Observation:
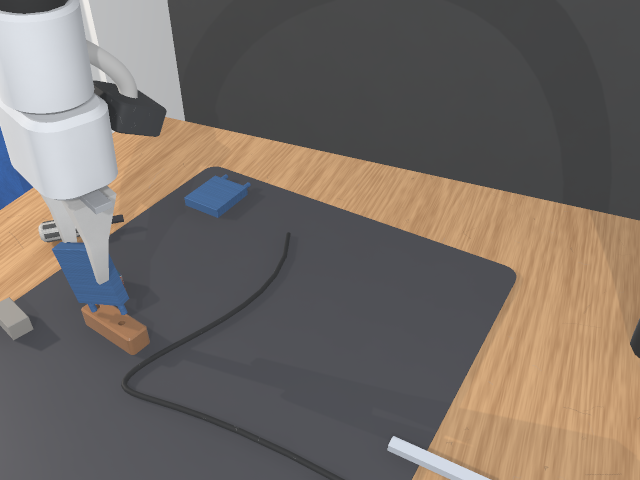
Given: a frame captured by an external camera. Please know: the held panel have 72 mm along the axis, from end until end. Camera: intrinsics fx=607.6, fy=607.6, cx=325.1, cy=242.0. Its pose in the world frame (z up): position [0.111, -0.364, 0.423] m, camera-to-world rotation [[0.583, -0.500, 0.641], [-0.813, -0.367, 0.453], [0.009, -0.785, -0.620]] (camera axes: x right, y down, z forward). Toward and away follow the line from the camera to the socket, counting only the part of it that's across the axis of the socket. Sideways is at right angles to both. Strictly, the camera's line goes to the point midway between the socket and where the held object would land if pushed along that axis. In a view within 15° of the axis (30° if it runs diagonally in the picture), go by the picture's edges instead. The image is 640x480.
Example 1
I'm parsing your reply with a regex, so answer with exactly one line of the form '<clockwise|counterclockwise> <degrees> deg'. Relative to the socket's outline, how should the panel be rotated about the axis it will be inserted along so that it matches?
clockwise 15 deg
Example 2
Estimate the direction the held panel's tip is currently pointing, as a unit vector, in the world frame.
[0.01, -0.25, -0.97]
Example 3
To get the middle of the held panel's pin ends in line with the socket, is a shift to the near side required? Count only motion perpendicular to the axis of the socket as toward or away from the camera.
No
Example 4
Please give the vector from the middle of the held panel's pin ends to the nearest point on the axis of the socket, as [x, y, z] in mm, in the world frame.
[1.6, 4.7, 0.0]
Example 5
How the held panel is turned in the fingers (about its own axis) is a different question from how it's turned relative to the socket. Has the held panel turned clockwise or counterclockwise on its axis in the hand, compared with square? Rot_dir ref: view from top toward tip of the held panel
Counterclockwise
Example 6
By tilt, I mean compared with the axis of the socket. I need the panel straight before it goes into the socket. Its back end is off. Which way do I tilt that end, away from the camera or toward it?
Toward the camera.
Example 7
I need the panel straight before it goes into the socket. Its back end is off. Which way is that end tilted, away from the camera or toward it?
Away from the camera.
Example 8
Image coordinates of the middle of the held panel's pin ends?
(109, 312)
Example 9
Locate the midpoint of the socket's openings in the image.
(109, 314)
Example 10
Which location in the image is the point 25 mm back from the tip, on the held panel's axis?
(98, 290)
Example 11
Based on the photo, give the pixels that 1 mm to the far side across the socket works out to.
0.7
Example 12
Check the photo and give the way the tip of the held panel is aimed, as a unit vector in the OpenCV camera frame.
[0.20, 0.84, 0.50]
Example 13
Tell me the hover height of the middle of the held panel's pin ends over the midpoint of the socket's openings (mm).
7 mm
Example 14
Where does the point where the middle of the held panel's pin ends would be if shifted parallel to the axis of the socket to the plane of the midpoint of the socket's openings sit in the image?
(111, 317)
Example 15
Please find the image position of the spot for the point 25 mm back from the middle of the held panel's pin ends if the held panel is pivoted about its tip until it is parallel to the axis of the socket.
(103, 292)
